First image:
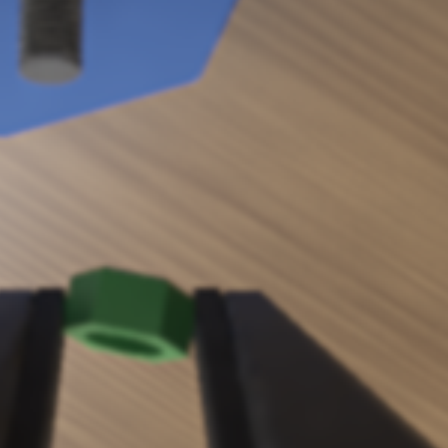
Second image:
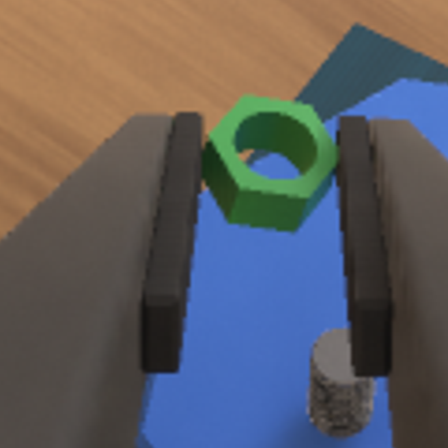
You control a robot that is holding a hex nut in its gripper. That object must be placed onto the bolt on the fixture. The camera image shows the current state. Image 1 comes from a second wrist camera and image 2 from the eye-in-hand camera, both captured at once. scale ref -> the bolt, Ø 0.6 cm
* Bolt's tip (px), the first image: [50, 72]
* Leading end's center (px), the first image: [134, 285]
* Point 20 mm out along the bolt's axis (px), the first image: [45, 296]
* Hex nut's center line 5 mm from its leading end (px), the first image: [123, 343]
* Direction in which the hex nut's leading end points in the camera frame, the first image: [0.21, -0.89, 0.41]
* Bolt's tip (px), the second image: [344, 355]
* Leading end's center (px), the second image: [263, 183]
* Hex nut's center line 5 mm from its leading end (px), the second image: [275, 146]
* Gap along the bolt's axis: 18 mm
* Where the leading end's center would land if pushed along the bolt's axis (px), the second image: [261, 299]
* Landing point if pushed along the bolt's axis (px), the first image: [133, 97]
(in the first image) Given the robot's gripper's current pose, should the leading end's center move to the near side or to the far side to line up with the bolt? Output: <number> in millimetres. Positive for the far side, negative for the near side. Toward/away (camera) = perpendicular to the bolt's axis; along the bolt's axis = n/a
-5
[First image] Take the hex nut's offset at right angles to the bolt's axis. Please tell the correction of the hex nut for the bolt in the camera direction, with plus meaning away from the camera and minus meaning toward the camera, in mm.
-5 mm
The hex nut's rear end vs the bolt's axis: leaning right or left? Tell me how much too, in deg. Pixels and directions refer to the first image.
Left, 11°
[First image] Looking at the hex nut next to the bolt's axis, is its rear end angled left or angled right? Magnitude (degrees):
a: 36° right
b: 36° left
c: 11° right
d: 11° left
d
